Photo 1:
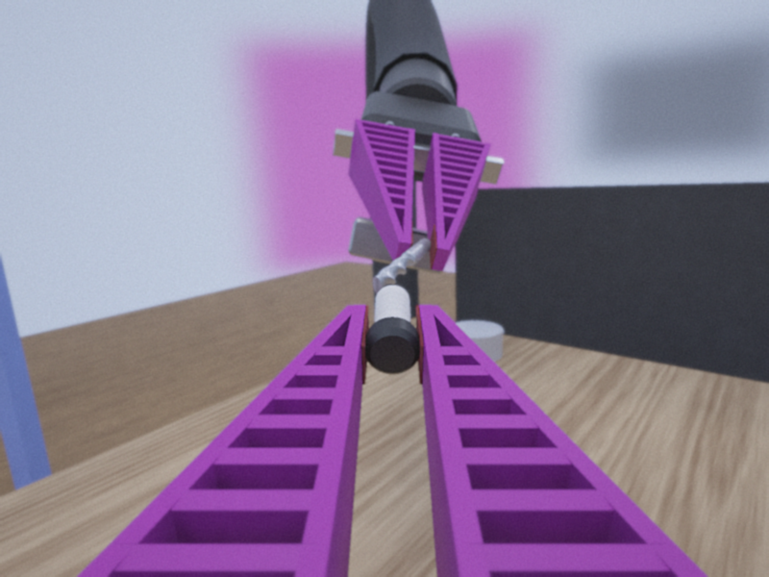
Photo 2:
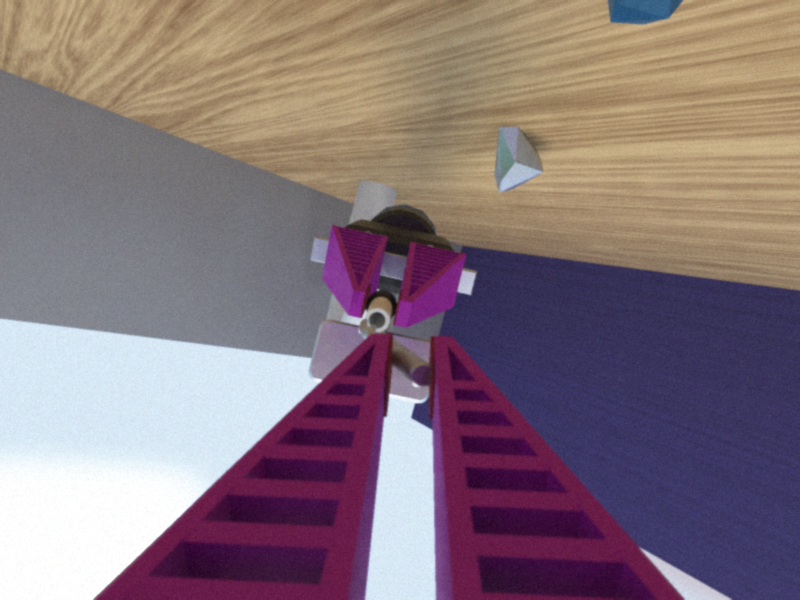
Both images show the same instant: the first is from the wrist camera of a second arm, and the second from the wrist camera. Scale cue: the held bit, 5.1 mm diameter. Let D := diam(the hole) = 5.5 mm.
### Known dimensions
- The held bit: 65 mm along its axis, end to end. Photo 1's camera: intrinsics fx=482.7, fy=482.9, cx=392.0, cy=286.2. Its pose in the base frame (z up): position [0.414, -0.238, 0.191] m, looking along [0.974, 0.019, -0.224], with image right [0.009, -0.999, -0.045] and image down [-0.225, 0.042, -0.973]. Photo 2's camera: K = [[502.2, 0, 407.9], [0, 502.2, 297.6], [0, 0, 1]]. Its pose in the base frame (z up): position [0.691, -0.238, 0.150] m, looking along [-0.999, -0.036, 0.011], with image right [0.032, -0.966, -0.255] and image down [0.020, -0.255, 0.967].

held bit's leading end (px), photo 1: (377, 286)
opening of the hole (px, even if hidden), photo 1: (392, 300)
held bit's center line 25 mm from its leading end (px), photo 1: (400, 266)
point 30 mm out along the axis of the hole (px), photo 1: (392, 256)
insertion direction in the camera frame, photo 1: [0.00, 0.41, -0.91]
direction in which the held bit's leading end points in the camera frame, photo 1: [-0.25, 0.24, -0.94]
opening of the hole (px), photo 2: (377, 320)
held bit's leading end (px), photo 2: (363, 326)
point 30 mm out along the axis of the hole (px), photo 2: (368, 348)
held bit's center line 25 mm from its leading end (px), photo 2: (379, 339)
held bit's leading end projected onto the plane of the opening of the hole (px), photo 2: (365, 321)
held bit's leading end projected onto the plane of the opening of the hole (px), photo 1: (376, 296)
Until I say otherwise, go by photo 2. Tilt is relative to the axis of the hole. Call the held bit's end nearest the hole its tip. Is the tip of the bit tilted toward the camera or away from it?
away
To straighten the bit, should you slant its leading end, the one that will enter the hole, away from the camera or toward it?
toward
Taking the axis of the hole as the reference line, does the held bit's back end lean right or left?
right
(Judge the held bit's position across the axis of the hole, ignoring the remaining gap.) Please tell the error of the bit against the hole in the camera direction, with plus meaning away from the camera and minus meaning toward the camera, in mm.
+1.8 mm
